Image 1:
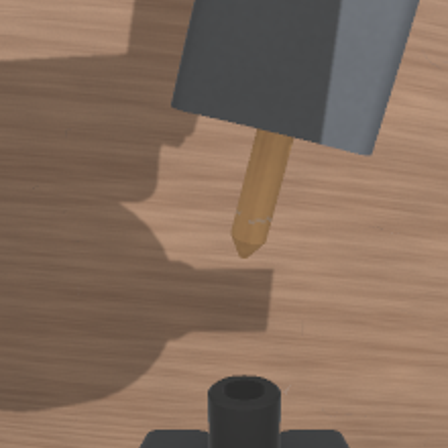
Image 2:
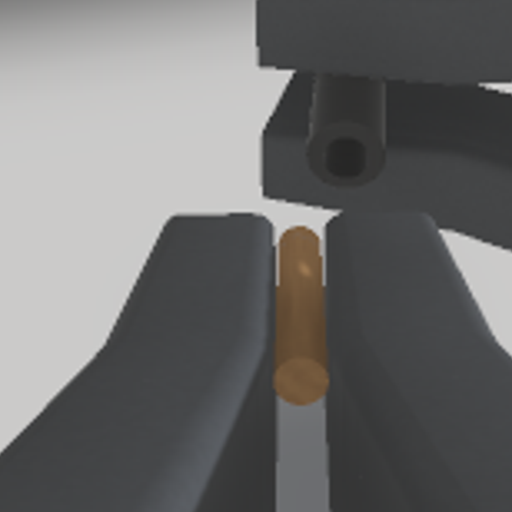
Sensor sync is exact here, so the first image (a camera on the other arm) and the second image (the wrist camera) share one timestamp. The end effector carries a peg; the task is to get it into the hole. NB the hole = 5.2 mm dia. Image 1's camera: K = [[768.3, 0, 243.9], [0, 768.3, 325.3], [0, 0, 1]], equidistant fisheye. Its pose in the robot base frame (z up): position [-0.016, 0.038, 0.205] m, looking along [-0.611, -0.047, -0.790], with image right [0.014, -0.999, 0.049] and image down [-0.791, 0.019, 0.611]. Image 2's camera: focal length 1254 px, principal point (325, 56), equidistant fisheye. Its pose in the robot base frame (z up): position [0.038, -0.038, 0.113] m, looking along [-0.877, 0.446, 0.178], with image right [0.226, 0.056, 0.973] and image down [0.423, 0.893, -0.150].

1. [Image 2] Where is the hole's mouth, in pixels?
(346, 158)

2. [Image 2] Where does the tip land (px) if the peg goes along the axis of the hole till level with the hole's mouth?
(308, 158)

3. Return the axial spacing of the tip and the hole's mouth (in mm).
15.2 mm

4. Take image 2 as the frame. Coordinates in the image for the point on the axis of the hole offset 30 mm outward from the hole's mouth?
(336, 330)

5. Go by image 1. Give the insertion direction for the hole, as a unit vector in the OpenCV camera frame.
[0.00, 0.93, 0.38]

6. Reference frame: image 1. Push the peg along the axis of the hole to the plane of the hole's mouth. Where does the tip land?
(243, 374)

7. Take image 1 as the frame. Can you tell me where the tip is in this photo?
(243, 257)

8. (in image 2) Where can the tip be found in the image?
(299, 236)

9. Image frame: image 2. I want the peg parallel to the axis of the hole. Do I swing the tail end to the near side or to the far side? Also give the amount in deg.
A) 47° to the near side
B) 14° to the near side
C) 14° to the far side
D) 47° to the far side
C

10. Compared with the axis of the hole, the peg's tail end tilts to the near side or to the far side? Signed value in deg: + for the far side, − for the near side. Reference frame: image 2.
-14

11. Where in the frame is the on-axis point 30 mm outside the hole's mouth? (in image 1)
(244, 135)

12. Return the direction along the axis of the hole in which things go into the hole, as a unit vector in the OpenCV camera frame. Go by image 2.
[0.04, -0.45, 0.89]

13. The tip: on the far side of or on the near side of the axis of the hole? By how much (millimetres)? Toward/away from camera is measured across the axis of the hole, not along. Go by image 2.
far side, 0.5 mm

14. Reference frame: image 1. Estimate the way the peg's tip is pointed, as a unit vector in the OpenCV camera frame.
[-0.24, 0.87, 0.43]

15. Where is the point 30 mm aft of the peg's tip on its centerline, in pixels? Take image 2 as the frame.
(301, 375)

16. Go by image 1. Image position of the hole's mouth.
(244, 389)

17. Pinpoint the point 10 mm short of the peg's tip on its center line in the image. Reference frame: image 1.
(264, 176)

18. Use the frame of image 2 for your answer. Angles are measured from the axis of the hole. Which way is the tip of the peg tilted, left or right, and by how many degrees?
Left, 3 degrees

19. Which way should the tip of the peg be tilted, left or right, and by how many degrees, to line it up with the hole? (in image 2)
Right, 3 degrees
